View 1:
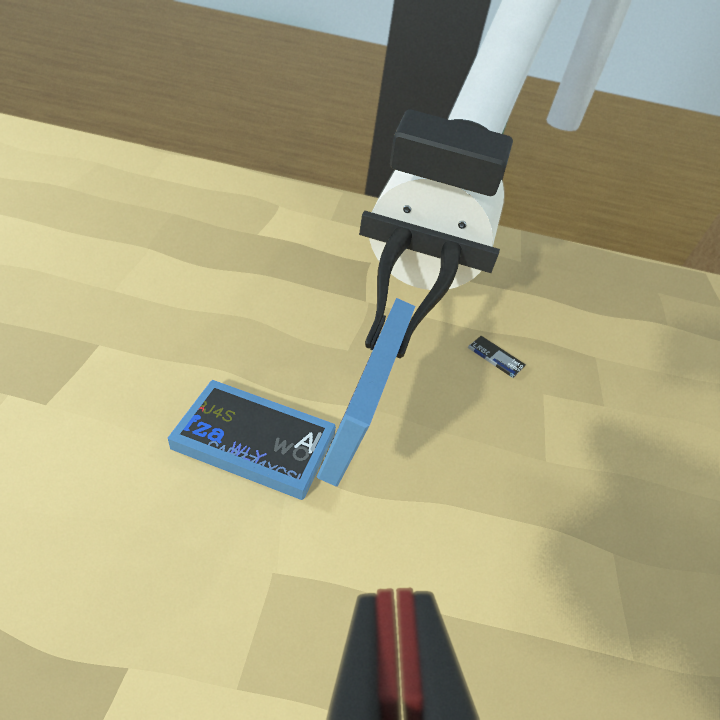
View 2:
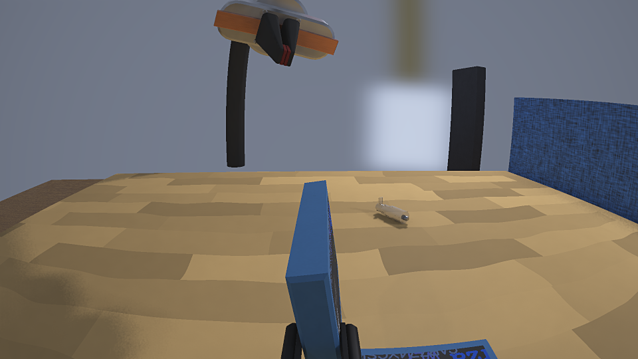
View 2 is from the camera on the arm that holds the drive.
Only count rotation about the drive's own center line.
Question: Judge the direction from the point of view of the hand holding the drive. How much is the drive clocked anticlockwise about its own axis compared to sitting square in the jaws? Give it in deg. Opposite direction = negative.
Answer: 9

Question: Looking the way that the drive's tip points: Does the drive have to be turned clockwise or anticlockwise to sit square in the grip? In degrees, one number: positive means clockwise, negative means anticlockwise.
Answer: 9

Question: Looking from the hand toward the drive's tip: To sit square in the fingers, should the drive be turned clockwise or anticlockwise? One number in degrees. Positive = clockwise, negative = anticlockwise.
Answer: 9
